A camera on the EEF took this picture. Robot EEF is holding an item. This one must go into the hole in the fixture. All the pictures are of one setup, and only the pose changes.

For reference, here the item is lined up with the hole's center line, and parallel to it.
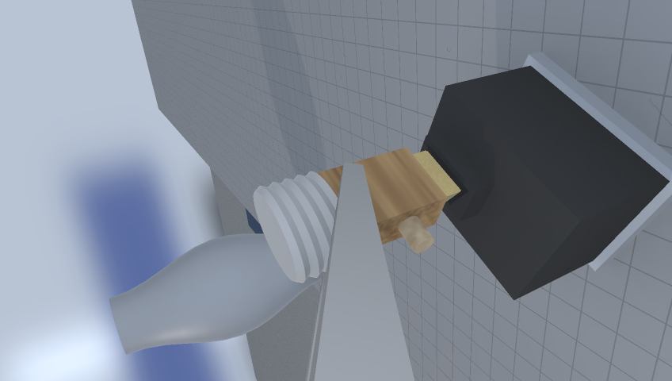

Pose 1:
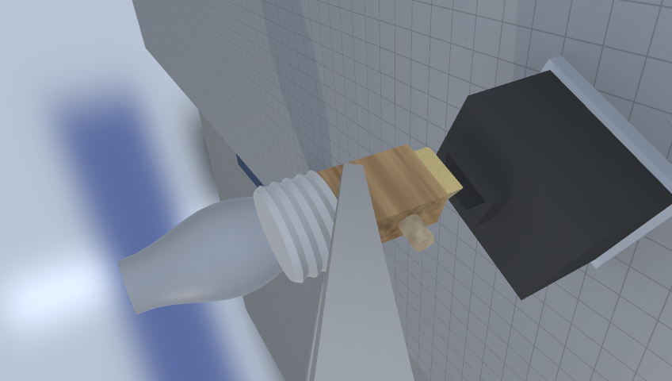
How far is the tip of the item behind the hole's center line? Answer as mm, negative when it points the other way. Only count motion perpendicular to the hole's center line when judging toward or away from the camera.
-5
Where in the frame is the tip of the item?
(442, 175)
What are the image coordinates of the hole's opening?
(459, 185)
